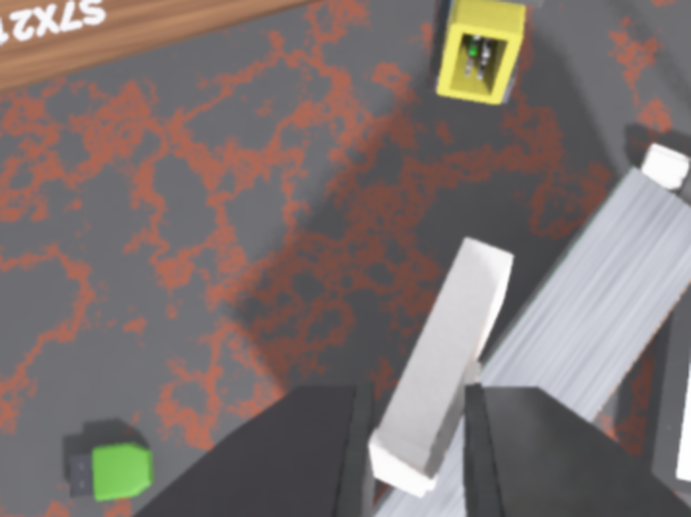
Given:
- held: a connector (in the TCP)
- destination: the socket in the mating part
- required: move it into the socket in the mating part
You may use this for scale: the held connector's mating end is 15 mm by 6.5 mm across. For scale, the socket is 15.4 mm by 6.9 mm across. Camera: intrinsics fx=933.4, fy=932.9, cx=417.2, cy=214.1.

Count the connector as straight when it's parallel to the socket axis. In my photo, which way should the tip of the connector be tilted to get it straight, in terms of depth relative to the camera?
Toward the camera
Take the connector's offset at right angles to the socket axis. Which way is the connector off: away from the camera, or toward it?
away
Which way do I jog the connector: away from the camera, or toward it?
toward
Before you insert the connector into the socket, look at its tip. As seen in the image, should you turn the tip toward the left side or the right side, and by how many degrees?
The left side, 15.7 degrees
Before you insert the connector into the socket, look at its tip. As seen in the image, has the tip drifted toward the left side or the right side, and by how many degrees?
The right side, 15.7 degrees
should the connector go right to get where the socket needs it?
no
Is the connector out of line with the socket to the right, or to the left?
right
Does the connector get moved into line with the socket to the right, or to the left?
left
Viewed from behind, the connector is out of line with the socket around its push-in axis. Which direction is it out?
Counterclockwise
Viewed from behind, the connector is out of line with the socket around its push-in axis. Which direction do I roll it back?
Clockwise
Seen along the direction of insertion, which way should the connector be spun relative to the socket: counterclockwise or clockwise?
It should be spun clockwise.
